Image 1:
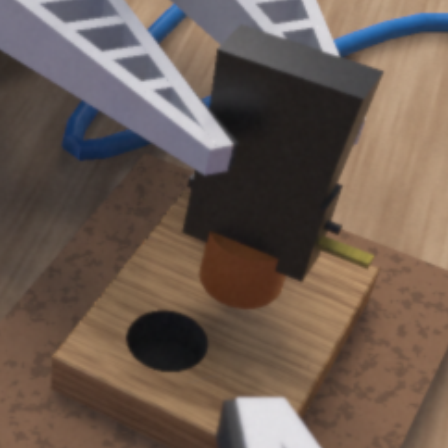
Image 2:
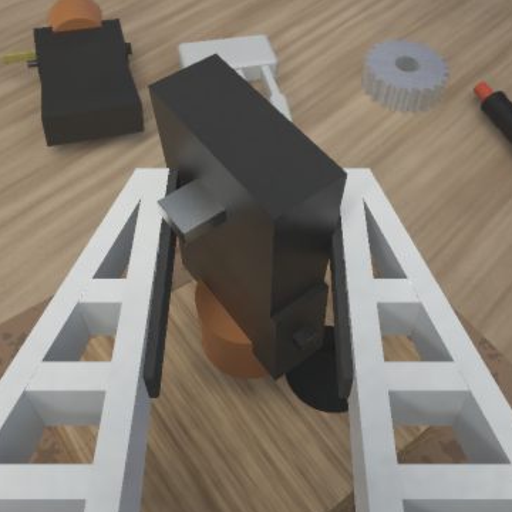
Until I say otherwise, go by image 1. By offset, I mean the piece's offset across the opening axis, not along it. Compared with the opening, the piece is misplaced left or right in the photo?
Right

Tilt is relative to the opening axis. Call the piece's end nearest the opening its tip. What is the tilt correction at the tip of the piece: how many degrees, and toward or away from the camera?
4° away from the camera

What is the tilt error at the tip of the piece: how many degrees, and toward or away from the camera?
4° toward the camera

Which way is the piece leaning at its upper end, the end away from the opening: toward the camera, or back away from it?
Back away from it

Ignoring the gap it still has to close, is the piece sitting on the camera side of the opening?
No

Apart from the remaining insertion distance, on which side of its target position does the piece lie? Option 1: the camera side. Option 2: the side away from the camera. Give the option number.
2

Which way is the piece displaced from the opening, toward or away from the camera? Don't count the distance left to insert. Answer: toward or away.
away

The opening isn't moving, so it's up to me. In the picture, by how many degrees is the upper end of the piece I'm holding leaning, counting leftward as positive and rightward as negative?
-2°

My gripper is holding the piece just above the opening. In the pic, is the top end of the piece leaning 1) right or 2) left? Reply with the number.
1
